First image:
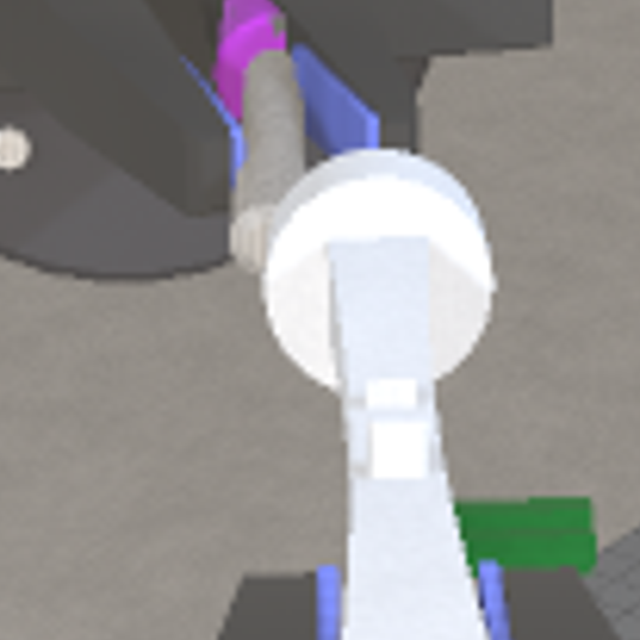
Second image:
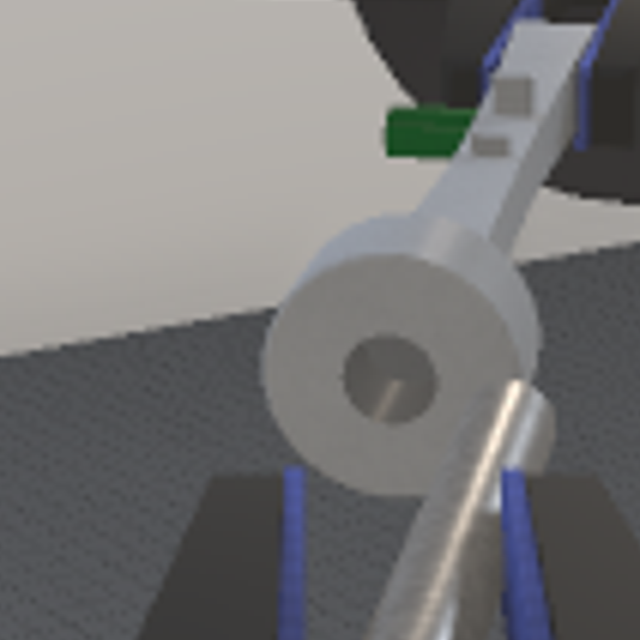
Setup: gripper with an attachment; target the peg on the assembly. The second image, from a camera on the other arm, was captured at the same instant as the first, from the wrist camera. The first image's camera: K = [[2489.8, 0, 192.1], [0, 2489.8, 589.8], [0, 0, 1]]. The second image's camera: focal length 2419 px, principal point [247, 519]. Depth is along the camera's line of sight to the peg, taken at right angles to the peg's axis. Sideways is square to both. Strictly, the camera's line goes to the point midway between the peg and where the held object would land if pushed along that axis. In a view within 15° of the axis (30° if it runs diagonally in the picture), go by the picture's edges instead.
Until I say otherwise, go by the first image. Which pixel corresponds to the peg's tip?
[266, 245]

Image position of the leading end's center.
[375, 255]

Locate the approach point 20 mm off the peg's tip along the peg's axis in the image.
[262, 328]

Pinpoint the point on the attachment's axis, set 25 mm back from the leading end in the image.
[385, 365]

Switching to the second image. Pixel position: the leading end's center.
[389, 380]

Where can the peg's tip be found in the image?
[511, 417]

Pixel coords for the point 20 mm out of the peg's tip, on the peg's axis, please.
[555, 305]

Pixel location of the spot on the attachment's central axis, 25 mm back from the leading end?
[456, 252]

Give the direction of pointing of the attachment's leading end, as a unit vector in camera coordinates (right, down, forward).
[-0.24, 0.42, -0.87]

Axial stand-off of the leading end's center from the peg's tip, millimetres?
4.0 mm

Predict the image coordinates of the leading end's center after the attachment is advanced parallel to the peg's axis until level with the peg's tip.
[377, 404]

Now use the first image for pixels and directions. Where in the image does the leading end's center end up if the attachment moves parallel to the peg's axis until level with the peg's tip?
[374, 240]

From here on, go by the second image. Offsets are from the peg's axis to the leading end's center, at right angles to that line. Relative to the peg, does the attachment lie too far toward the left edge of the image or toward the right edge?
It lies too far toward the left edge.

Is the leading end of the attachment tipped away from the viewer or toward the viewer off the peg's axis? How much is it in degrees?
0°

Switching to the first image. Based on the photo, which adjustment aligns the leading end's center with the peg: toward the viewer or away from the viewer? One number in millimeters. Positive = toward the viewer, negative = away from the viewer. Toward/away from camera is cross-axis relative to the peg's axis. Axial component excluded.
-0.2

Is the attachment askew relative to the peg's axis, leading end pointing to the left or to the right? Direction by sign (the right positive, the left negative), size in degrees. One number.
0
